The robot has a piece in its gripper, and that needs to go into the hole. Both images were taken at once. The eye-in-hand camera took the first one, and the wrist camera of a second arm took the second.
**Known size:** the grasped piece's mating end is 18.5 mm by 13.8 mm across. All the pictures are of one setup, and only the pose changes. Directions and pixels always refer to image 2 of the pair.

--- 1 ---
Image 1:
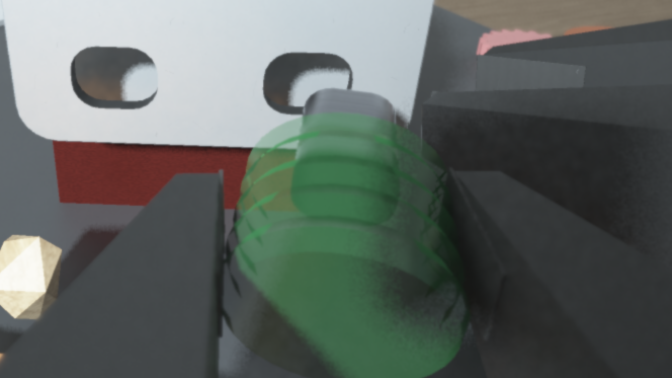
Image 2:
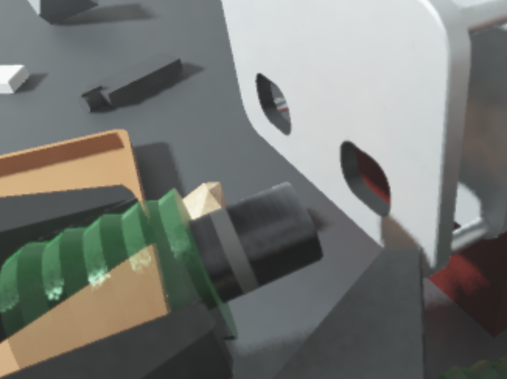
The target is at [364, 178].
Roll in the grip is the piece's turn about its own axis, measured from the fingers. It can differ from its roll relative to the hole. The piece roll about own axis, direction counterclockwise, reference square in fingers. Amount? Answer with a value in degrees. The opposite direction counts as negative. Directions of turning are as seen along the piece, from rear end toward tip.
-3

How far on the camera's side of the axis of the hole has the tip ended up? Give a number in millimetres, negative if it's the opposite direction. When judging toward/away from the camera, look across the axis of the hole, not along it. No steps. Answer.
+6

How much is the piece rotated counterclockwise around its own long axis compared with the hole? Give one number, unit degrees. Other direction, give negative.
-1

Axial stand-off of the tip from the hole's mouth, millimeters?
20 mm

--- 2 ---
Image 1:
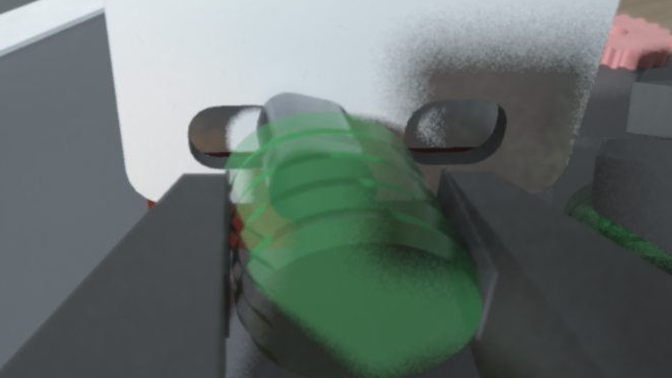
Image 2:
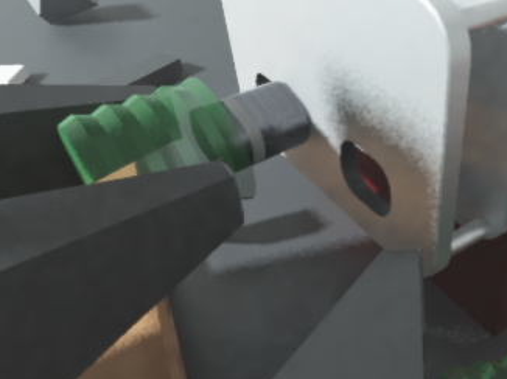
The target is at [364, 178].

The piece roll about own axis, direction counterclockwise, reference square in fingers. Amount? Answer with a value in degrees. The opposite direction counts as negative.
-16

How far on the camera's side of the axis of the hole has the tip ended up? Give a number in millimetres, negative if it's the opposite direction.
-24

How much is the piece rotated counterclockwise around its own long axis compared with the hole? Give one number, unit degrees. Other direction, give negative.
-16

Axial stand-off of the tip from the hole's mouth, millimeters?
1 mm
